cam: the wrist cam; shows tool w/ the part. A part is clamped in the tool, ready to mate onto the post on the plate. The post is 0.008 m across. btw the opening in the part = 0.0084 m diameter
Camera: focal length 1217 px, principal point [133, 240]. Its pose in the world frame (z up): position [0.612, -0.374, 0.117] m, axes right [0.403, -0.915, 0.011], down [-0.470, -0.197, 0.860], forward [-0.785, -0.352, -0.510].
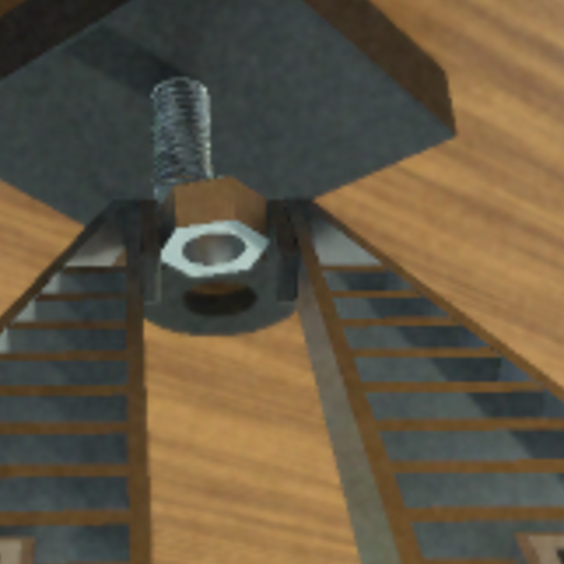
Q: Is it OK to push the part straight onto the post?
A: No. Tilt the part's rear end 2.2 deg left, pivoting on its leading end. Shift the part 3.4 mm left. Then push it straight on.
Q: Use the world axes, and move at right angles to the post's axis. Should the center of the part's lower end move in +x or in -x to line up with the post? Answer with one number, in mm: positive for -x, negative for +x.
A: 1.6
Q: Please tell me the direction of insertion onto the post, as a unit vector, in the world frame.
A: [0.00, 0.00, -1.00]
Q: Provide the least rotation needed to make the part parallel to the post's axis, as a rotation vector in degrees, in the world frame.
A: [-2, -1, 0]
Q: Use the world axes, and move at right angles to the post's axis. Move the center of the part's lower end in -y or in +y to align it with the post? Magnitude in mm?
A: 3.0 mm +y
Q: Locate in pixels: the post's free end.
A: [183, 195]
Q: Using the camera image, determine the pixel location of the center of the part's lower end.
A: [209, 205]
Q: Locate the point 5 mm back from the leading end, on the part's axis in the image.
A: [212, 237]
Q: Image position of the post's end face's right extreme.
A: [212, 193]
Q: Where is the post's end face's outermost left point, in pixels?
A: [154, 196]
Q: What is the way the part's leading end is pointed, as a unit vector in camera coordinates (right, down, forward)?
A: [-0.05, -0.86, 0.51]
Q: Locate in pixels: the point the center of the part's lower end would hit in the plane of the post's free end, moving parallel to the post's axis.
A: [209, 193]
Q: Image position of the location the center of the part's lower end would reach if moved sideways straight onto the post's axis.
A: [183, 206]
